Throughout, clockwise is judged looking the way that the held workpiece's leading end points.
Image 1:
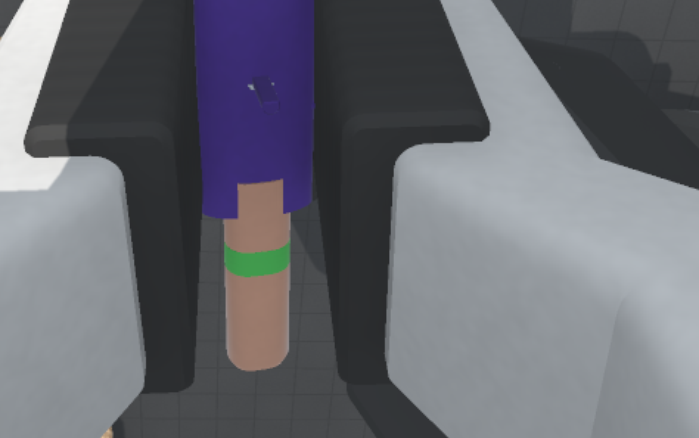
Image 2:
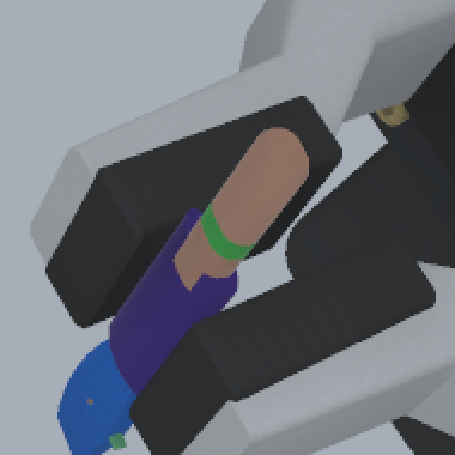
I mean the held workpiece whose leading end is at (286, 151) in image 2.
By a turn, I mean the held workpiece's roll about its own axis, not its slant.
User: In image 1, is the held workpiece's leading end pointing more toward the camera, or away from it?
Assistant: away
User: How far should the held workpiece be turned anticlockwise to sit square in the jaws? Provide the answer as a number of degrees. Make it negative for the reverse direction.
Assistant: -10
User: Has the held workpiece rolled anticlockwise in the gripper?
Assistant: yes
